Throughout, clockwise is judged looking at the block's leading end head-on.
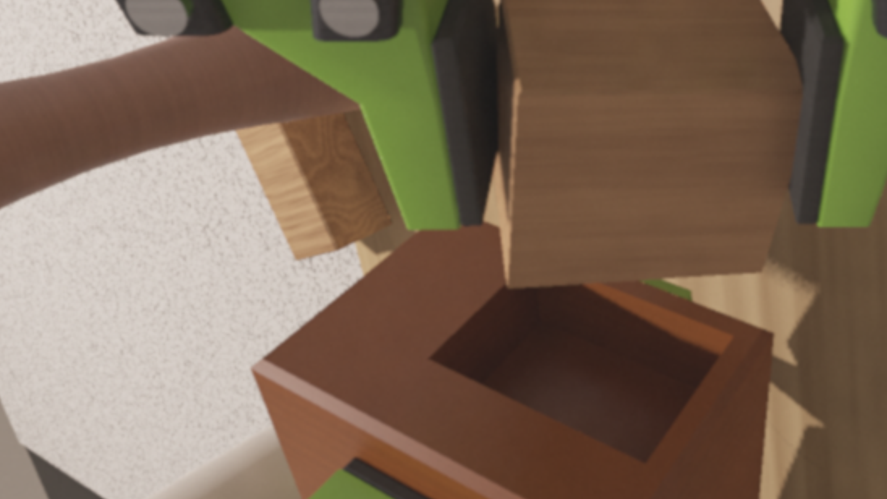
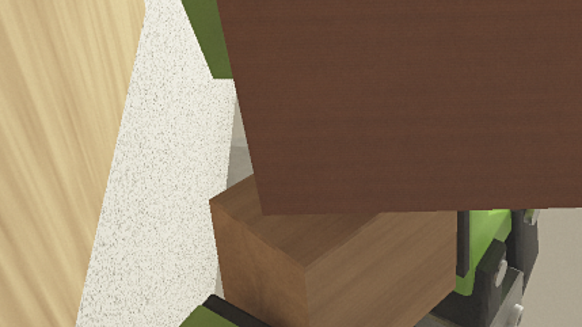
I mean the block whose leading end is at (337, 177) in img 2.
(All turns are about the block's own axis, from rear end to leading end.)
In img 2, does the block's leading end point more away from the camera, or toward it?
Toward
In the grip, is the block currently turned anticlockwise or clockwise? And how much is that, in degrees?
Clockwise, 11°
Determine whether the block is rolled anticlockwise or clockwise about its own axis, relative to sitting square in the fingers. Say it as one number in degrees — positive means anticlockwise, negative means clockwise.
-11
